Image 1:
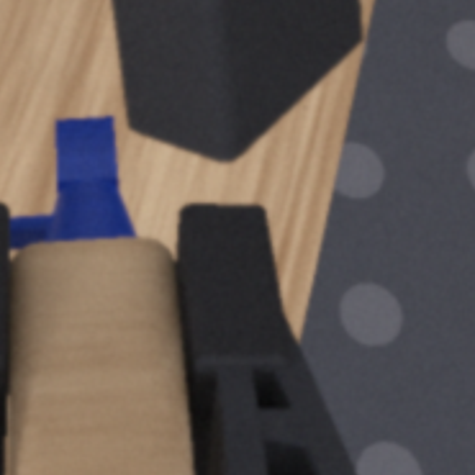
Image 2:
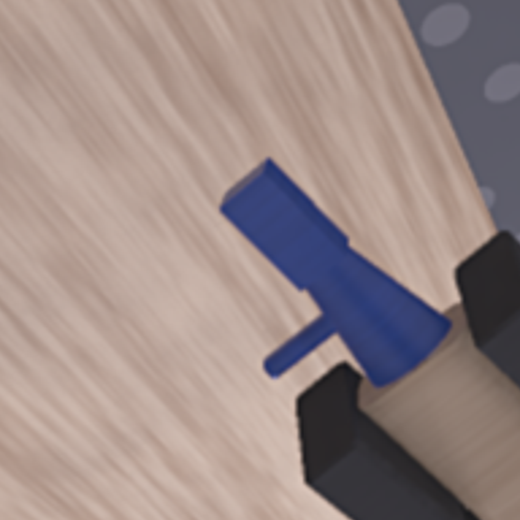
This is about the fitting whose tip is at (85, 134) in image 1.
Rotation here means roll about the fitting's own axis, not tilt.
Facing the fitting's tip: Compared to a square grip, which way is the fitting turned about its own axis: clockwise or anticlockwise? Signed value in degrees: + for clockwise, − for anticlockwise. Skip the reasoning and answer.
5
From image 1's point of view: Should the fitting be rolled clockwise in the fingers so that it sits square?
yes
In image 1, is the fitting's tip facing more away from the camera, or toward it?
away
